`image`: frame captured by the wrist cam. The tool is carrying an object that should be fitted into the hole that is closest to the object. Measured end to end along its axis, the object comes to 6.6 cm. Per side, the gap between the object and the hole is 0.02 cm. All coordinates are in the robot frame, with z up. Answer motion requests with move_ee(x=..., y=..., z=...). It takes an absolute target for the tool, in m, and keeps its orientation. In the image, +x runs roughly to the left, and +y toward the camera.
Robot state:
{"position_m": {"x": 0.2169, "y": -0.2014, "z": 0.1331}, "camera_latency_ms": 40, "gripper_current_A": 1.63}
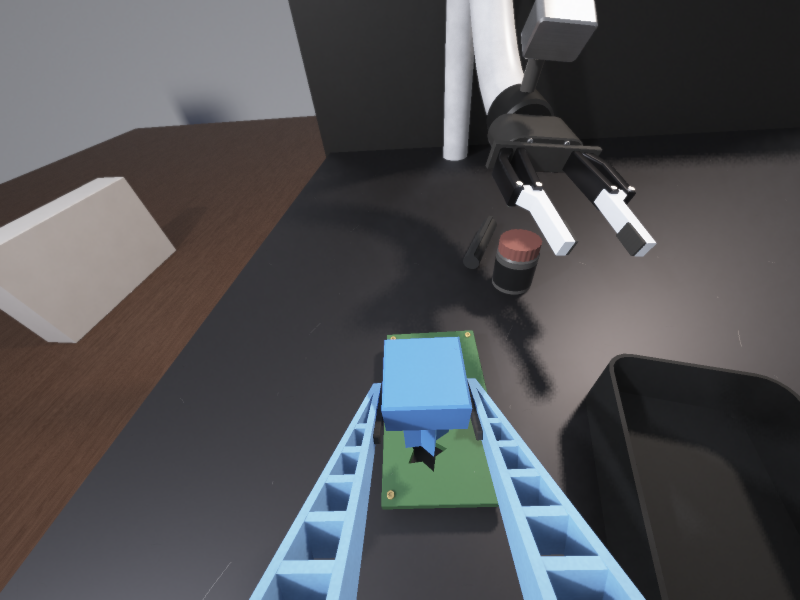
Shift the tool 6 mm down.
move_ee(x=0.2169, y=-0.2014, z=0.1271)

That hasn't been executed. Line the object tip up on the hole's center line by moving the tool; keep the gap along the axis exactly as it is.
move_ee(x=0.2171, y=-0.2036, z=0.1331)
